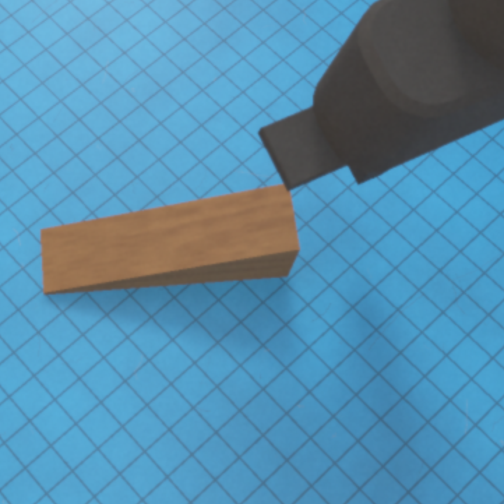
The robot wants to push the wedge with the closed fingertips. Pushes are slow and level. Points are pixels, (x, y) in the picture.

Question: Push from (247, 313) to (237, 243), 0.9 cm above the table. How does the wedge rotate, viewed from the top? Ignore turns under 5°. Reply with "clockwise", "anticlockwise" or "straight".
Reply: anticlockwise
